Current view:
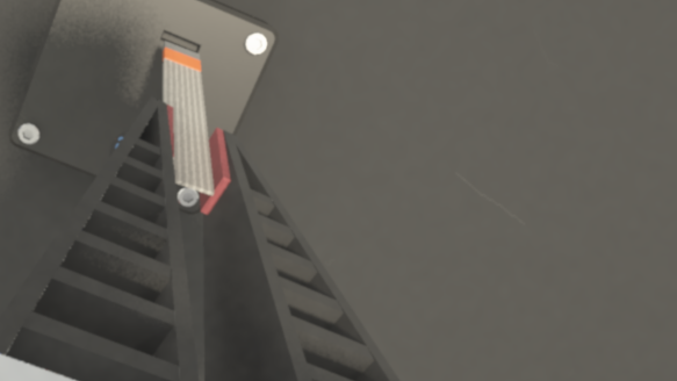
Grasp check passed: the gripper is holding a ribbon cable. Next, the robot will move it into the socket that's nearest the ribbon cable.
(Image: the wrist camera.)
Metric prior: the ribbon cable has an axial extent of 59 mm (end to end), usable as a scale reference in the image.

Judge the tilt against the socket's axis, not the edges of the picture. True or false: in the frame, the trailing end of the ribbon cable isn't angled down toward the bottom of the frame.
False
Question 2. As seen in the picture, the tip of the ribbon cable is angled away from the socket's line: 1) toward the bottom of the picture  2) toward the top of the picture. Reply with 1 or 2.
2
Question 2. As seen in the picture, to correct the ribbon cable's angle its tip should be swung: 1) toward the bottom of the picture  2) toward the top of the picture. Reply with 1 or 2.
1
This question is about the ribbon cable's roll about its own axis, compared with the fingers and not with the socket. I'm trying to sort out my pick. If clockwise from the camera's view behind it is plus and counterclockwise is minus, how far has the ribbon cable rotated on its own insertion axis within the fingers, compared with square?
-5°
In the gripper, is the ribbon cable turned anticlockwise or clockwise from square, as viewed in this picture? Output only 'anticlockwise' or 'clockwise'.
anticlockwise
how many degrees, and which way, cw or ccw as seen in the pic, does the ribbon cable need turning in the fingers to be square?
5° cw
